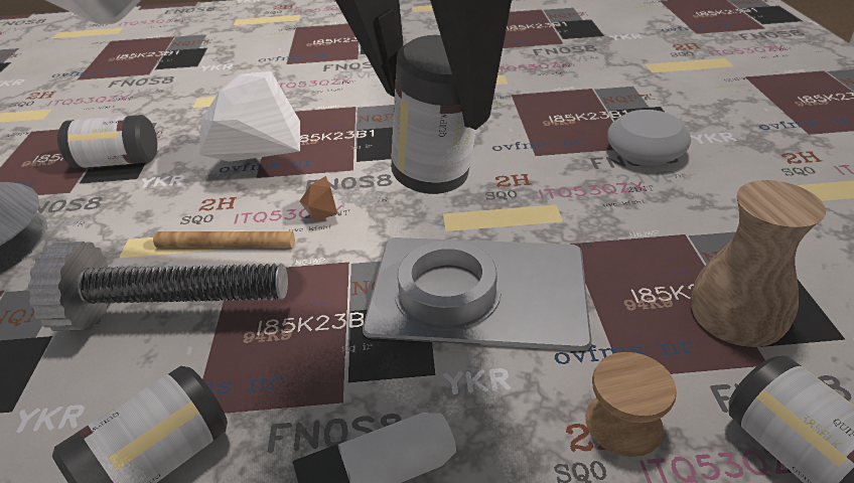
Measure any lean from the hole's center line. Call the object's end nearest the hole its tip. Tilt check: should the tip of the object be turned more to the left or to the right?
right
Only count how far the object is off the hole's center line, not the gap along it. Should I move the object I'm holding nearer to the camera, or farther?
I should move it farther.
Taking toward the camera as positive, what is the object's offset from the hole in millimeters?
5.5 mm
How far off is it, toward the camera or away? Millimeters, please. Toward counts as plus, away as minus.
+5.5 mm
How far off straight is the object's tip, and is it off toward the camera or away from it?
7°, away from the camera
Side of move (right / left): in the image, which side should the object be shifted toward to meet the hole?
Right
